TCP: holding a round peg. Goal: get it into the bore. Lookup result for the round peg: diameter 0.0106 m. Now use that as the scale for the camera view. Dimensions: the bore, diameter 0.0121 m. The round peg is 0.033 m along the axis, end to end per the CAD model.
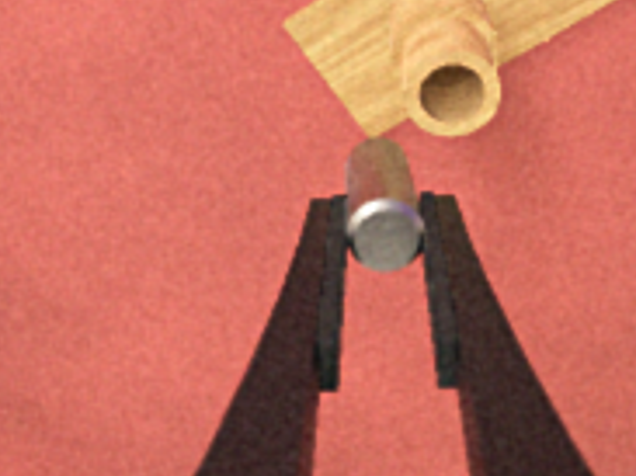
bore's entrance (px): x=452, y=94
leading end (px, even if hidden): x=377, y=165
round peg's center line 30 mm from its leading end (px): x=385, y=230
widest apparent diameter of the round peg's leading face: 50 px
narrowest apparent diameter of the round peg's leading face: 47 px
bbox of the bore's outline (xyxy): [419, 64, 485, 123]
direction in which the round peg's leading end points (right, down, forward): [-0.04, -0.23, 0.97]
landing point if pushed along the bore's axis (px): x=376, y=128
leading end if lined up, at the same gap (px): x=458, y=129
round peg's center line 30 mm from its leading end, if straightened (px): x=378, y=279

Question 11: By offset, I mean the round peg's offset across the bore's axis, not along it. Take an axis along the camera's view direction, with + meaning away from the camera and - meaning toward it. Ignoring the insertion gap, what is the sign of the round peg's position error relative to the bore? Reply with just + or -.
+

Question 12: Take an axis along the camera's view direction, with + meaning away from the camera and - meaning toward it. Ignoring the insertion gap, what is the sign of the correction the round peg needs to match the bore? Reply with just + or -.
-

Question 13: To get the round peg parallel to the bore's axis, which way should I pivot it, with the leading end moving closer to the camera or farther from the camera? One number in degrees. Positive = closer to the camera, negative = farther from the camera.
15

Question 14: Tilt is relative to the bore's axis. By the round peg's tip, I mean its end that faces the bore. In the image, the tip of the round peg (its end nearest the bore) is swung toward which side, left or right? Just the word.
left

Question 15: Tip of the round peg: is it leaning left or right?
Left.
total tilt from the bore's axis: 15°
